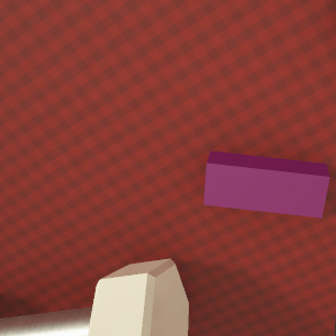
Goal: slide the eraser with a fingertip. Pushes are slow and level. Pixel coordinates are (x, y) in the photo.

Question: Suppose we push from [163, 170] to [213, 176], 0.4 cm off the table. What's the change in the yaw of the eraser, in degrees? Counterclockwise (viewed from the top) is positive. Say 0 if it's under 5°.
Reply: 0
